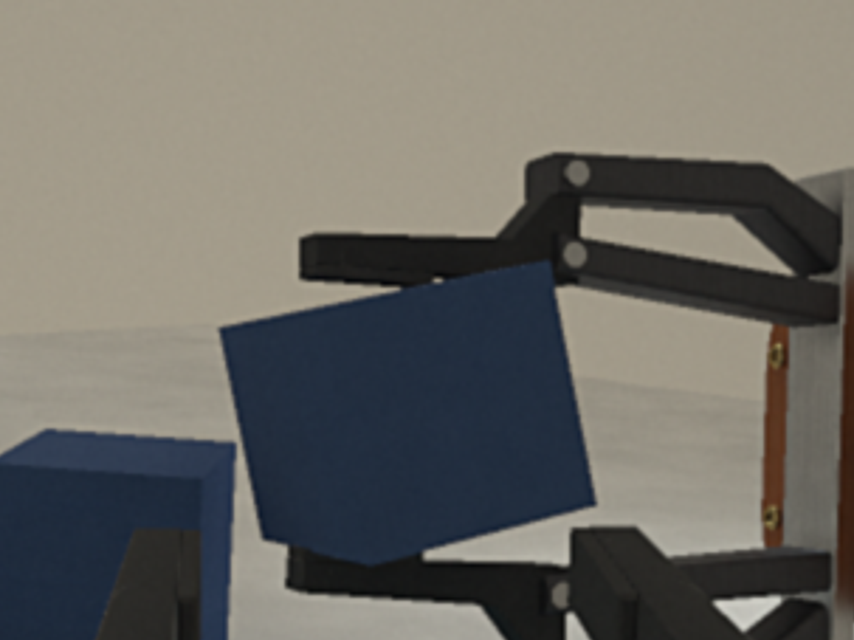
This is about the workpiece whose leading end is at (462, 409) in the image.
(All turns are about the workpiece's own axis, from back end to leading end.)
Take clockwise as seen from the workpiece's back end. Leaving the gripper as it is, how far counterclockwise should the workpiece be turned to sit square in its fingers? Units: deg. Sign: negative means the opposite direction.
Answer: 14.7

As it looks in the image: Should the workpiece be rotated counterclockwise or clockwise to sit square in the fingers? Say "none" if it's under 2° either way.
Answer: Clockwise

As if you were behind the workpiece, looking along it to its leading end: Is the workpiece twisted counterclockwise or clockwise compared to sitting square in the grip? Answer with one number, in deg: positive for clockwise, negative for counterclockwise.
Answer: 14.7
